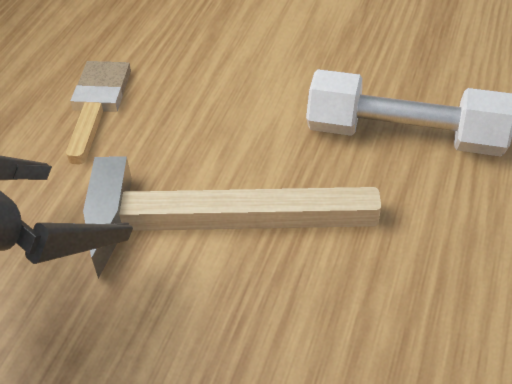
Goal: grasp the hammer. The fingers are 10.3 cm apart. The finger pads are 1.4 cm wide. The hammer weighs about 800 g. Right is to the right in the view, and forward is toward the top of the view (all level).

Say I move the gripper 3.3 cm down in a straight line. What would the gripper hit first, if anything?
Nothing
